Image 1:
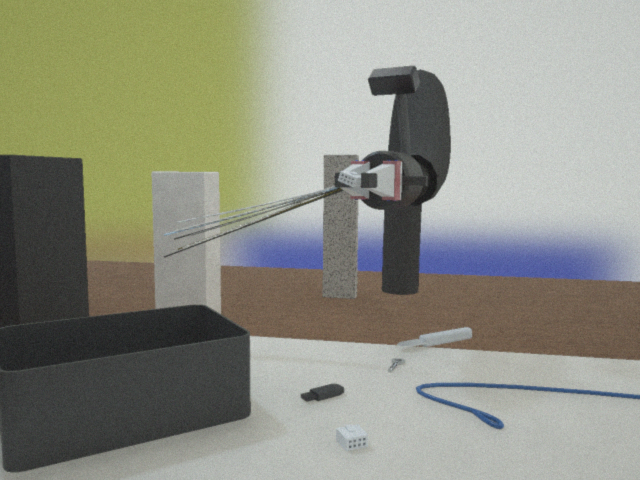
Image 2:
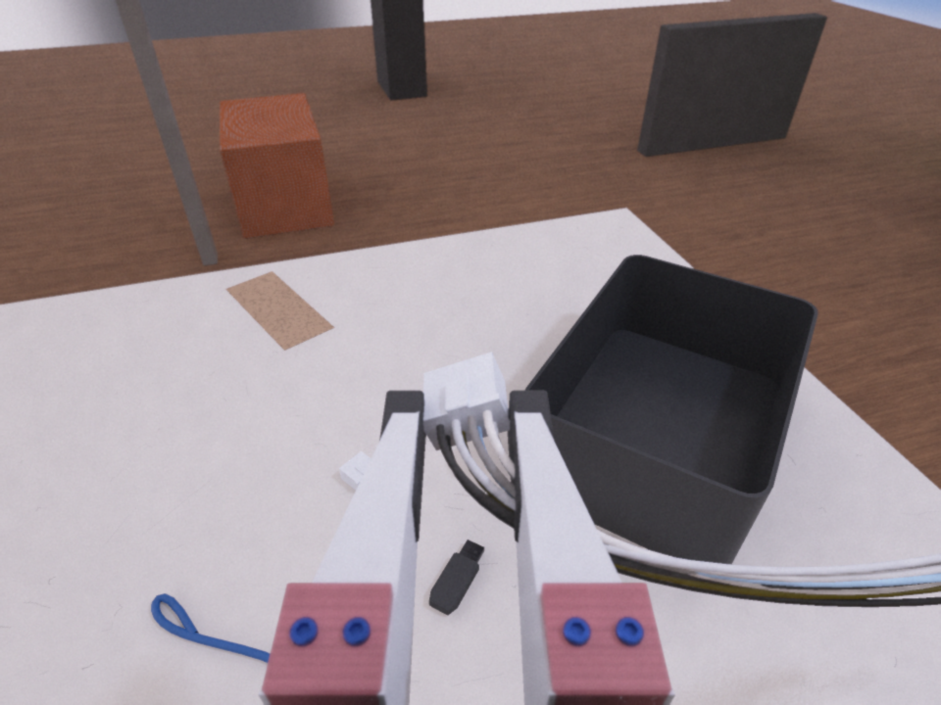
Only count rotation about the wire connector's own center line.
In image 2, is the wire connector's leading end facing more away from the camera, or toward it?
Away
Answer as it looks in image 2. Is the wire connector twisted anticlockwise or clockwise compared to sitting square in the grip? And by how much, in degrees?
20.7 degrees anticlockwise
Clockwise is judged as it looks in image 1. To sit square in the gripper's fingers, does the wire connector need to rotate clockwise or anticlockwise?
Anticlockwise
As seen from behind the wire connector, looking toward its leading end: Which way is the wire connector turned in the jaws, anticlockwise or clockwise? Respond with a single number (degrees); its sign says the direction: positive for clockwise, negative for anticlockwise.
-20.7
